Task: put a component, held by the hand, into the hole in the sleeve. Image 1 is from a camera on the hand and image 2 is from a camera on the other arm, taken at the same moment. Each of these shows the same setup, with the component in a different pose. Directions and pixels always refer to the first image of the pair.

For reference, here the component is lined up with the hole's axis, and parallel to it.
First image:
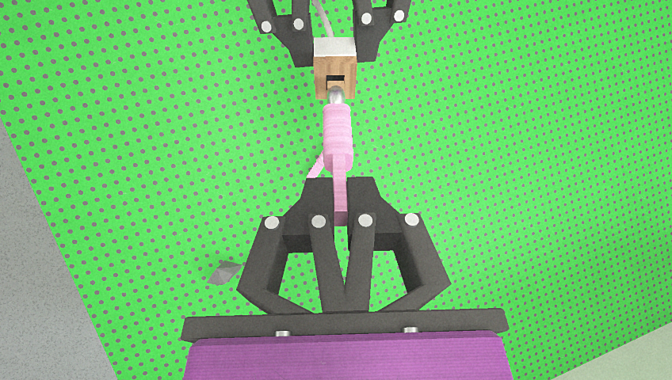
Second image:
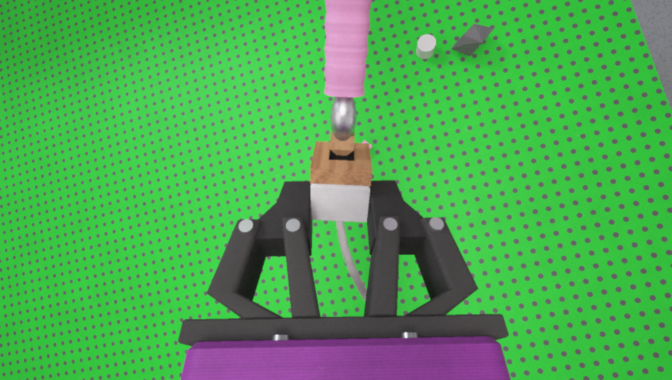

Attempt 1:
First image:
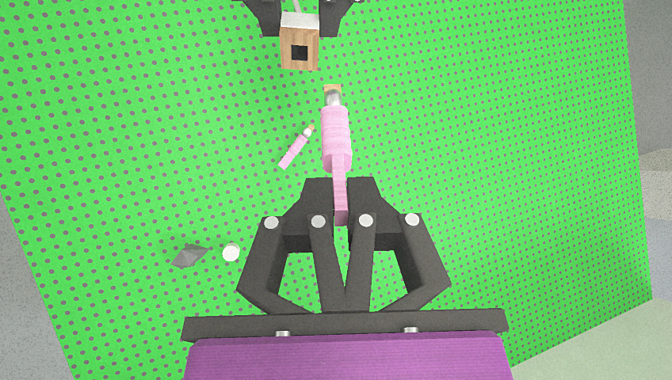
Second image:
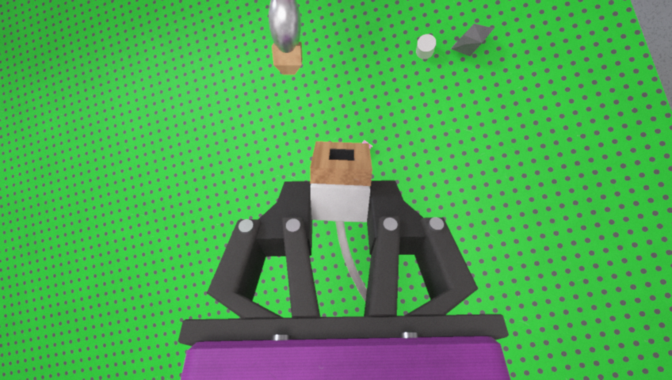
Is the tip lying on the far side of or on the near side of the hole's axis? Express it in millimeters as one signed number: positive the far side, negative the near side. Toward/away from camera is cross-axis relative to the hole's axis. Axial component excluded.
0.6

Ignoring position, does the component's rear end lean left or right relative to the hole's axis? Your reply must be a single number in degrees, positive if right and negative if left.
1

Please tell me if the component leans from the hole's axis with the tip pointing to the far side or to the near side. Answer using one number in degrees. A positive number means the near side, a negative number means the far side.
-1

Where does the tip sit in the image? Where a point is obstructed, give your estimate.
(331,87)

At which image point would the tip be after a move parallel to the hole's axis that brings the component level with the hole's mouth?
(330,55)

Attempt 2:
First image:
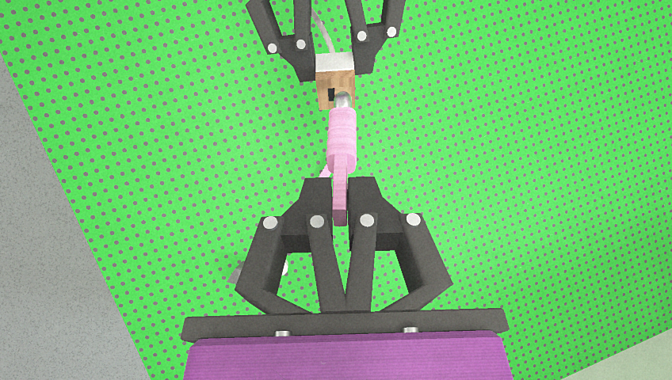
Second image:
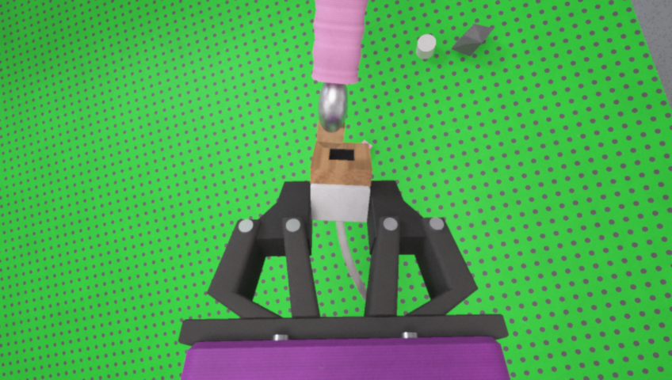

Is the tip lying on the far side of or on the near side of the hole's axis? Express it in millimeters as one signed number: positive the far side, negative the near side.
-9.0

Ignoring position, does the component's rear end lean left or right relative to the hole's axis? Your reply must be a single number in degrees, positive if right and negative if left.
-3

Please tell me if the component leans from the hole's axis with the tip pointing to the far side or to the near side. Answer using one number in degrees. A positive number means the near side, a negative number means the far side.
-4

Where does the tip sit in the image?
(343,90)

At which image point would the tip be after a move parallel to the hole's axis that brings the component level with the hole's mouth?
(343,80)

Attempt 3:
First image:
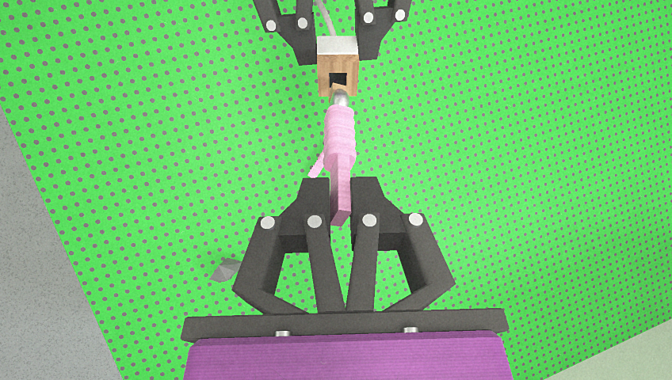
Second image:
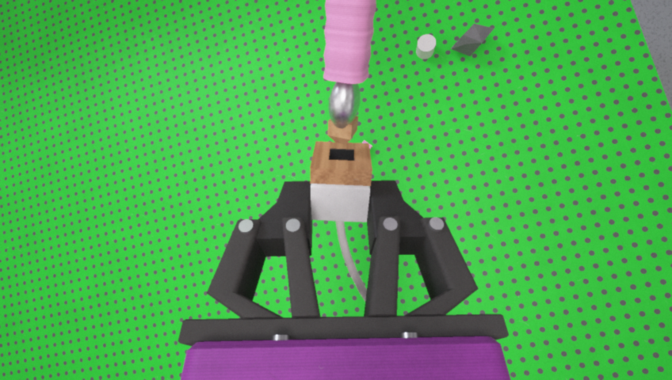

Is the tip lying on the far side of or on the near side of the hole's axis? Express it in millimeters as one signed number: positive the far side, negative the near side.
0.2

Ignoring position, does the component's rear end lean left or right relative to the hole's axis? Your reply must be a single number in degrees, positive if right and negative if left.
-1

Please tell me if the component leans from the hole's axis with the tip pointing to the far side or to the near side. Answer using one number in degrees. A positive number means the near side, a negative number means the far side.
-2

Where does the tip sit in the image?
(338,87)

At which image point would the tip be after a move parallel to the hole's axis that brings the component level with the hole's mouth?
(338,80)

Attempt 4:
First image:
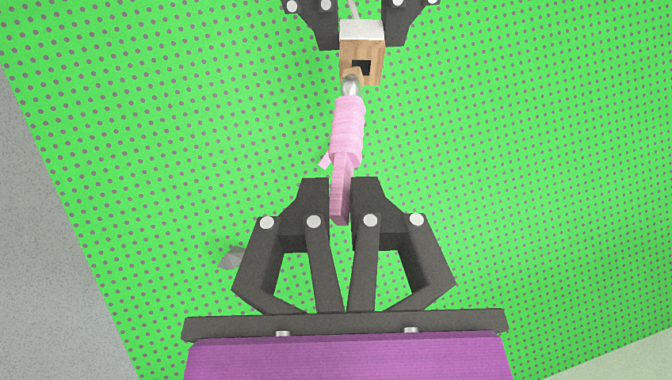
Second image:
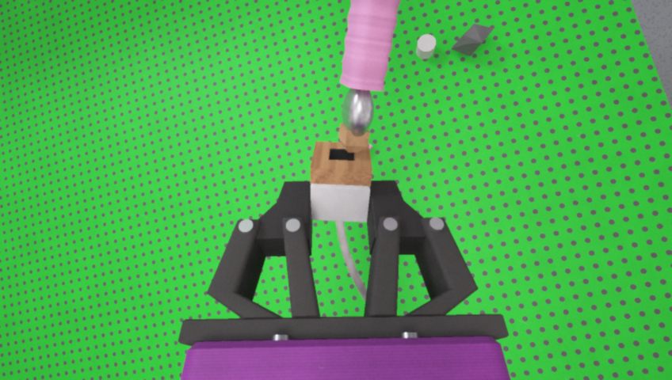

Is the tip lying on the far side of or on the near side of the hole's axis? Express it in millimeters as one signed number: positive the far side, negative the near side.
-1.0

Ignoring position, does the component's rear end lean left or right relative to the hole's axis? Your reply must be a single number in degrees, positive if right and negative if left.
-6

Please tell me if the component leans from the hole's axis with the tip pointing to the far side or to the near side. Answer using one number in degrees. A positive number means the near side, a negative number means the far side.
5

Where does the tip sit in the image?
(354,69)

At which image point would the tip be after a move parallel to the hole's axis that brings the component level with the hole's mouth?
(354,66)
